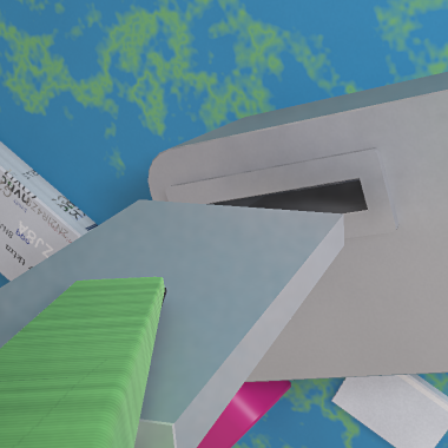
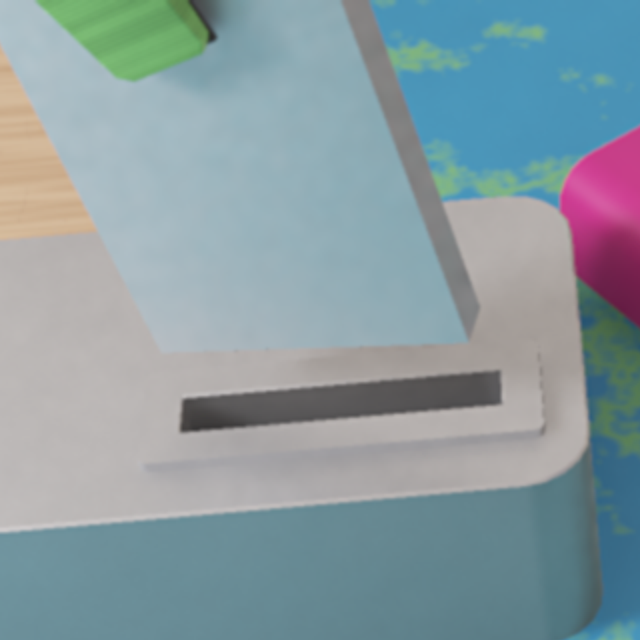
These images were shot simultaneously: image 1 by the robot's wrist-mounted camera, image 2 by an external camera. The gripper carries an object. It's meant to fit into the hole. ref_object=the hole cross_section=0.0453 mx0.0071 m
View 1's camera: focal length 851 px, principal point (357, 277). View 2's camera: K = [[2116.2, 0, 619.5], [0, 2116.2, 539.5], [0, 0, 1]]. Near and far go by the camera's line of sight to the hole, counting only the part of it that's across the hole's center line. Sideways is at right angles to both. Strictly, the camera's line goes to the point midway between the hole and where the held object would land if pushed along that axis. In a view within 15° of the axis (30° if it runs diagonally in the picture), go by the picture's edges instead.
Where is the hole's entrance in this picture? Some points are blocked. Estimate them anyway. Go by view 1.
(274, 208)
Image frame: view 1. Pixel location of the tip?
(240, 221)
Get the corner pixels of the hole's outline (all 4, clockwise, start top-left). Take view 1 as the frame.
(189, 207), (358, 178), (367, 210), (198, 235)
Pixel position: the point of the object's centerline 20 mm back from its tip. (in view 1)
(201, 255)
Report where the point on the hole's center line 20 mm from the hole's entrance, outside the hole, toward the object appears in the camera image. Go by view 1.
(226, 238)
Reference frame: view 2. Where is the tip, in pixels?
(319, 331)
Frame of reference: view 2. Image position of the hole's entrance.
(341, 400)
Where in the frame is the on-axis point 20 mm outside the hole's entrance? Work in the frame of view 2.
(319, 294)
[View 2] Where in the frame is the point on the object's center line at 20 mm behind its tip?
(268, 218)
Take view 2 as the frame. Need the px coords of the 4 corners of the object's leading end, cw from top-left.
(177, 319), (481, 308), (469, 344), (161, 353)
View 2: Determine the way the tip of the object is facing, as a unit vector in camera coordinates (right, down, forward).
[0.22, 0.66, 0.72]
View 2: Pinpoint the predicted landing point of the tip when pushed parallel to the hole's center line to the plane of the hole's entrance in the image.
(335, 410)
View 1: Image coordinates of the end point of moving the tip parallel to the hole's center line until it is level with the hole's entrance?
(274, 200)
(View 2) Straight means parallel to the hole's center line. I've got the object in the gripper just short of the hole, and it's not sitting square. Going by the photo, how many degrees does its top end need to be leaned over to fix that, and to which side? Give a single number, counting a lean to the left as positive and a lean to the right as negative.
-9°
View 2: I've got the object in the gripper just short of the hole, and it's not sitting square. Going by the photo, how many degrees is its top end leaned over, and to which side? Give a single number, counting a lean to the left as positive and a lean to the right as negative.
9°
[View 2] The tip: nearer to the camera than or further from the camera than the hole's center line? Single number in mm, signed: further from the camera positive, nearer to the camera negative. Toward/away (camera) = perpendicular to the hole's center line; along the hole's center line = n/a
-2
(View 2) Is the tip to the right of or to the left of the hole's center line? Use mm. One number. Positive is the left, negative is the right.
1
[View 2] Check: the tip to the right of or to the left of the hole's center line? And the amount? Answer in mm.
Left, 1 mm
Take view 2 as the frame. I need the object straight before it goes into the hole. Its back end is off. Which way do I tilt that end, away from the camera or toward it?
Toward the camera.
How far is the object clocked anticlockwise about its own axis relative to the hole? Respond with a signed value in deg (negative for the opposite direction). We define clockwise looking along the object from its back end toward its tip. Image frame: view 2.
-15
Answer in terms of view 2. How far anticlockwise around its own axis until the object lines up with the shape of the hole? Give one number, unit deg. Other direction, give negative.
15
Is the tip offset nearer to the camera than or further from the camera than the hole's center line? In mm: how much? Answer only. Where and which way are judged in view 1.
Nearer, 1 mm
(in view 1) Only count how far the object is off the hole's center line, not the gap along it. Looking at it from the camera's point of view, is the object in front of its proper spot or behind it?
front
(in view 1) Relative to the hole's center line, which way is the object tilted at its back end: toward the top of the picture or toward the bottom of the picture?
Down
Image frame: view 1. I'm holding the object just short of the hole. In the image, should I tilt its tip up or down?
Down
